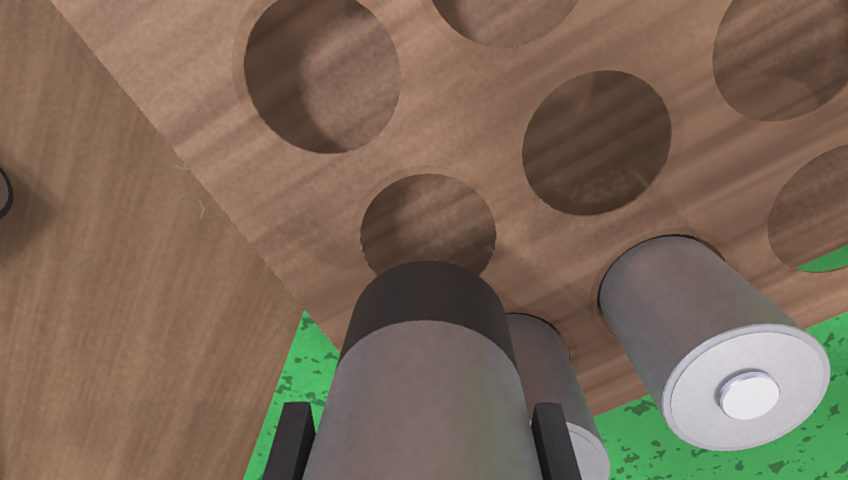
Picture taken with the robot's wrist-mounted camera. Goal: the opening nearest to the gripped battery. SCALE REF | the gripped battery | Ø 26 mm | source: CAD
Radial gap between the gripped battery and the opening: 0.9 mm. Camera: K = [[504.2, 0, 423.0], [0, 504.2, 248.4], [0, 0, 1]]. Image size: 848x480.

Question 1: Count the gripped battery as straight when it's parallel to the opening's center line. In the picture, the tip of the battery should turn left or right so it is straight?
left

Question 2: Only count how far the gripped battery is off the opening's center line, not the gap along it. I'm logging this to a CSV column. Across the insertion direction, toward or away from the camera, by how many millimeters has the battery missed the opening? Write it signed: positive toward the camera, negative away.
-6

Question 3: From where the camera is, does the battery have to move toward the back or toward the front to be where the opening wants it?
front

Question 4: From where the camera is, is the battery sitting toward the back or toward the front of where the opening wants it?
back
